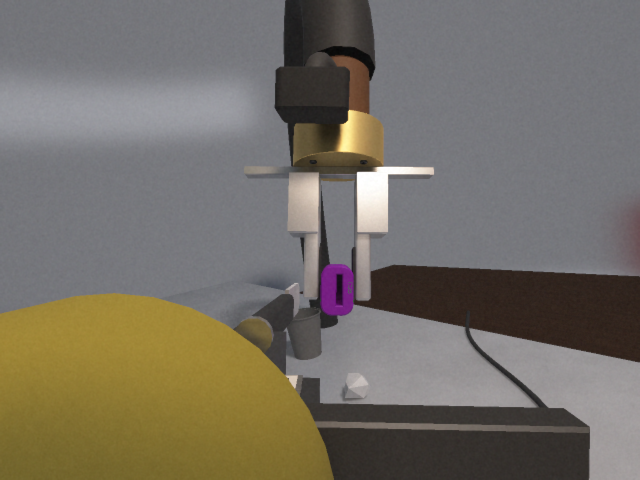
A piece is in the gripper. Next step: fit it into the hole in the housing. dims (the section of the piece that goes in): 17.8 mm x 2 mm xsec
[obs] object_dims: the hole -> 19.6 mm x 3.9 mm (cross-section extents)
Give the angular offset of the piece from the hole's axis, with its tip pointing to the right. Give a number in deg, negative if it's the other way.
3
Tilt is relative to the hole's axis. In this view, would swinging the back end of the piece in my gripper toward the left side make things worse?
Yes
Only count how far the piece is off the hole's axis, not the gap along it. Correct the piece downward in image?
No
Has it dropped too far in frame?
Yes
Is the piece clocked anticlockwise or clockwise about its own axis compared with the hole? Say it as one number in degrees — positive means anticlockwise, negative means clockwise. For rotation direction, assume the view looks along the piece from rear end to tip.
0
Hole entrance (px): (339, 290)
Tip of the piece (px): (298, 295)
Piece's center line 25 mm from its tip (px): (291, 302)
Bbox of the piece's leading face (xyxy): [297, 287, 299, 303]
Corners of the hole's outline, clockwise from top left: (336, 274), (342, 274), (342, 305), (336, 305)
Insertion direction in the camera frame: [0.04, 0.02, 1.00]
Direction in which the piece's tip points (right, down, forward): [0.09, 0.01, 1.00]
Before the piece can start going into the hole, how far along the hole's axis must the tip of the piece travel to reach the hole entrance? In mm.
Can't tell exactly when looking along the axis: roughly 0 to 11 mm. A look from the side would settle it.
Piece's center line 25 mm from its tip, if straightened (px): (294, 301)
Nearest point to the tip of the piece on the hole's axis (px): (339, 290)
